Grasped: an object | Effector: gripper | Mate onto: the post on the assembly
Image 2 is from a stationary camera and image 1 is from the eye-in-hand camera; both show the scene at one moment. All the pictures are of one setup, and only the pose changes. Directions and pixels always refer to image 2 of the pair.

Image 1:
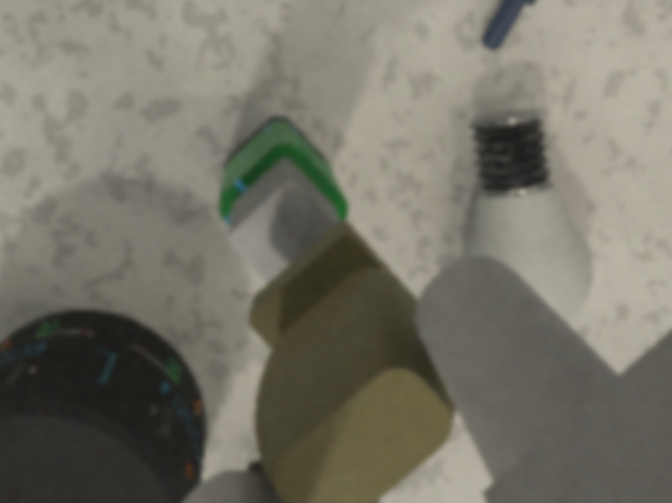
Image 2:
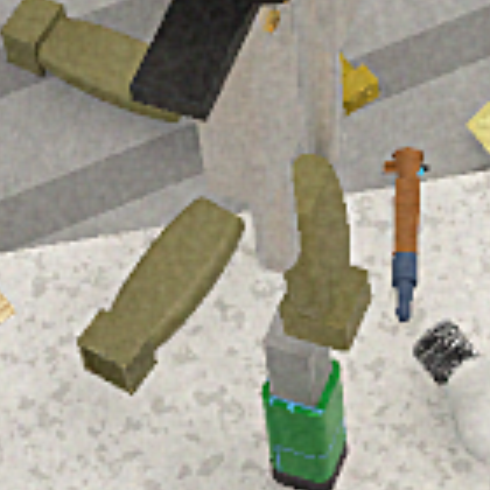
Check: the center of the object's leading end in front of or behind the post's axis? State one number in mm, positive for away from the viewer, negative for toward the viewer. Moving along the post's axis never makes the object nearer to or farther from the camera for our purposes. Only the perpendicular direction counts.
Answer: -4.2

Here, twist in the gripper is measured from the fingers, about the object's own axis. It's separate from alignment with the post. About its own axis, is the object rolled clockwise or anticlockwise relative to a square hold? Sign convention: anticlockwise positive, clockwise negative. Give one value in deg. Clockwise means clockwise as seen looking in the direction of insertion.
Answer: -1
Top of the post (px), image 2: x=295, y=329

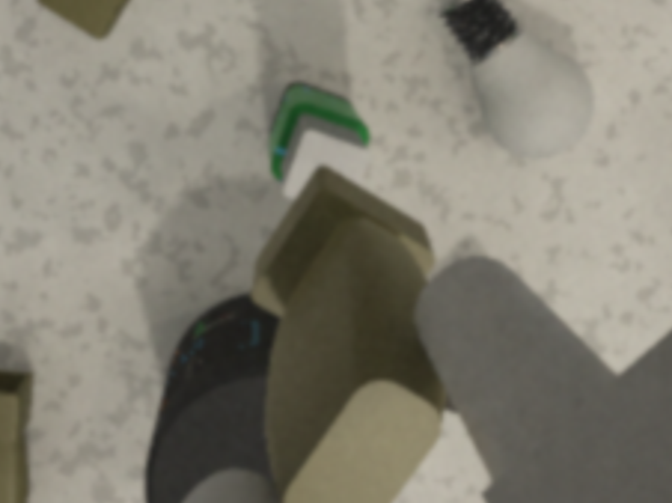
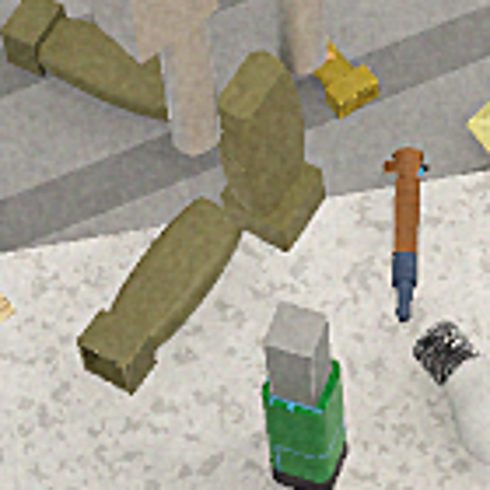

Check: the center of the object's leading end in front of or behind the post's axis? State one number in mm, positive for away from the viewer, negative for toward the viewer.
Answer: -0.2

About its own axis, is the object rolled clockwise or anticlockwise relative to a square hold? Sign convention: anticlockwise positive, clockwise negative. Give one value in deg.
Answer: 16
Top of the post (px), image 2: x=295, y=329

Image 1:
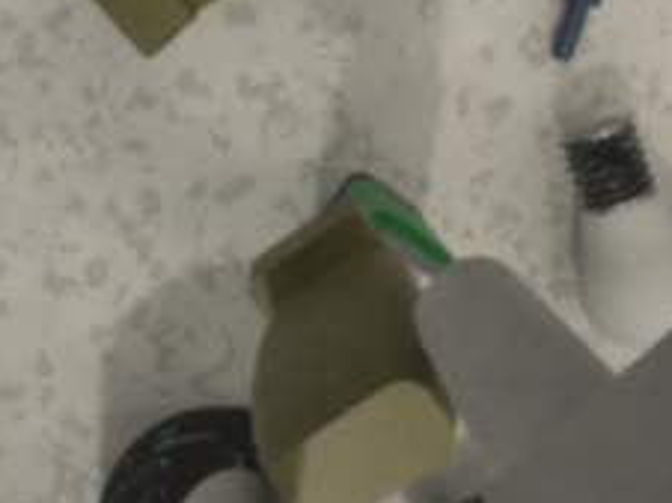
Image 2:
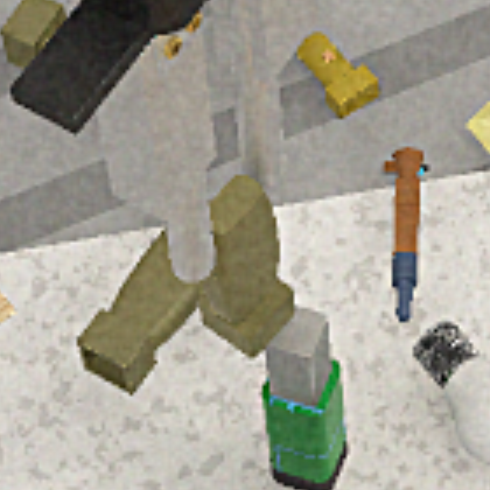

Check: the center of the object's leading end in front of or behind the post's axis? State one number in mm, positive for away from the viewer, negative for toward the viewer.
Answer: 5.3

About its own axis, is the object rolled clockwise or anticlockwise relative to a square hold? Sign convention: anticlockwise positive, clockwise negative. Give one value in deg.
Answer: -7
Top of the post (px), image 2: x=295, y=329

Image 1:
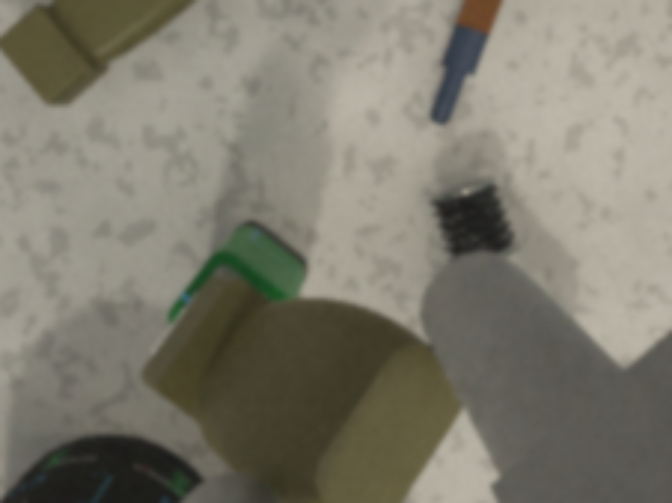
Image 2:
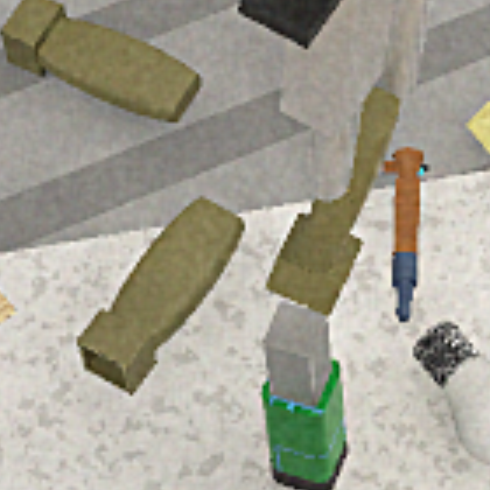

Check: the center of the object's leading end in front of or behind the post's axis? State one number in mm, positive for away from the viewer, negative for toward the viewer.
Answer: 3.4

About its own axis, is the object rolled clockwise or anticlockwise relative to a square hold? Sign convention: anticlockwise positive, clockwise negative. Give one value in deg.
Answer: 9
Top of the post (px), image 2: x=295, y=329
